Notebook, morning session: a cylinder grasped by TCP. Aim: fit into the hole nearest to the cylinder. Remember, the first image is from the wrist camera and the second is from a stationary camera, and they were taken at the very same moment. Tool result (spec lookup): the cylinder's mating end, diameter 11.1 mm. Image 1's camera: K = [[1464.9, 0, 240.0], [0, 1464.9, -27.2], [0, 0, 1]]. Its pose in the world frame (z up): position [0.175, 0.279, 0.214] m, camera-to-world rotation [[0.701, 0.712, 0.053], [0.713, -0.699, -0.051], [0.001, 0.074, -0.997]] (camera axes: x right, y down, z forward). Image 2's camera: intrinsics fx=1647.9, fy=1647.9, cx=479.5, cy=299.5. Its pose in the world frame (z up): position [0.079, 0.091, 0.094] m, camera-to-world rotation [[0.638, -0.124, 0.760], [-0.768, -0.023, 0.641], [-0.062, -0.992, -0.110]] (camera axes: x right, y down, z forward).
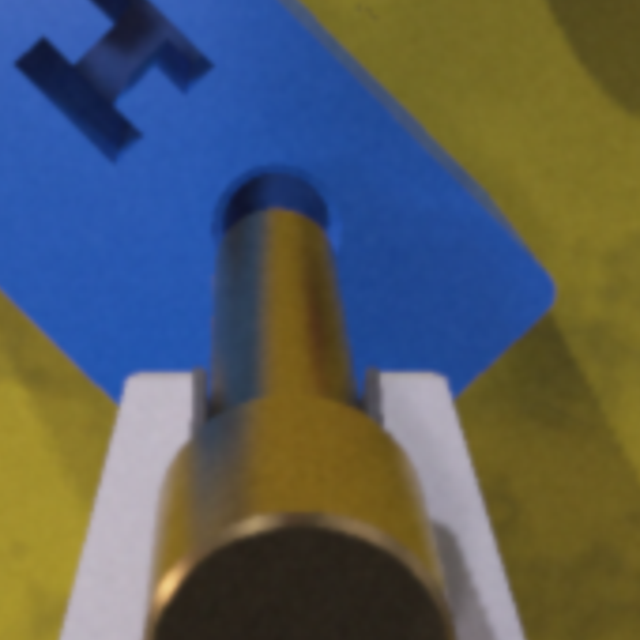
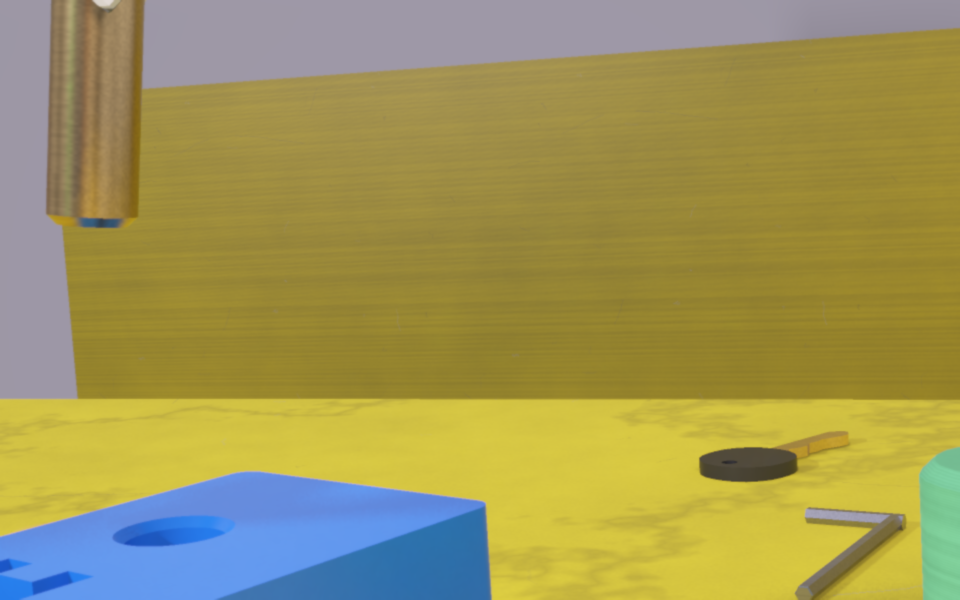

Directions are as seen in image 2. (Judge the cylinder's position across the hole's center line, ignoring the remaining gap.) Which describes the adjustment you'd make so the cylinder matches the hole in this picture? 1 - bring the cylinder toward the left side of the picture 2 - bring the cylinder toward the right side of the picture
2
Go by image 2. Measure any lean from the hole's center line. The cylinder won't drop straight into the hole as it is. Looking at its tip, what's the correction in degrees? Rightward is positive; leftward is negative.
+6.4°
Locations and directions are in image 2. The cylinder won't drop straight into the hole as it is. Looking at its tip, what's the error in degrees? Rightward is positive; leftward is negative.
-6.4°
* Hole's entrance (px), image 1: [276, 228]
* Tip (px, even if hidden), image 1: [275, 262]
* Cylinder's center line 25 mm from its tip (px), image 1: [283, 391]
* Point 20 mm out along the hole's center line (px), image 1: [281, 276]
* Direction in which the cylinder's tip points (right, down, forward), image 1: [0.00, -0.19, 0.98]
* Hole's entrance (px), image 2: [174, 530]
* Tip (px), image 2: [91, 225]
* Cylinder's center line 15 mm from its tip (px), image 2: [95, 102]
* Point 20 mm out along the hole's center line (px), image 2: [161, 373]
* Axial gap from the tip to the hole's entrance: 39.1 mm
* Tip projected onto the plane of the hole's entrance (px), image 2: [119, 537]
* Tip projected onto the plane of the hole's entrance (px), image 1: [267, 172]
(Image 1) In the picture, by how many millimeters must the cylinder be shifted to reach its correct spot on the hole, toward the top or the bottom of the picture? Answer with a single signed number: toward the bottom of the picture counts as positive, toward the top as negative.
+6.7 mm
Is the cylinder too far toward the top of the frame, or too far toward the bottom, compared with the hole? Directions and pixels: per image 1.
Too far toward the top
